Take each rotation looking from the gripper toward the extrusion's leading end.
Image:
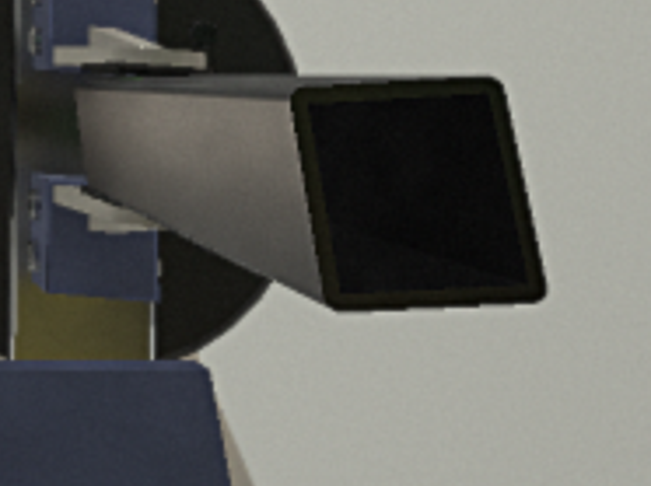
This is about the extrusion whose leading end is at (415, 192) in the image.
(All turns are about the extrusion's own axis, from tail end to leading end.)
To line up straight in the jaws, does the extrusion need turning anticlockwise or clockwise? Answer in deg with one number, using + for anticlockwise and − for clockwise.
8
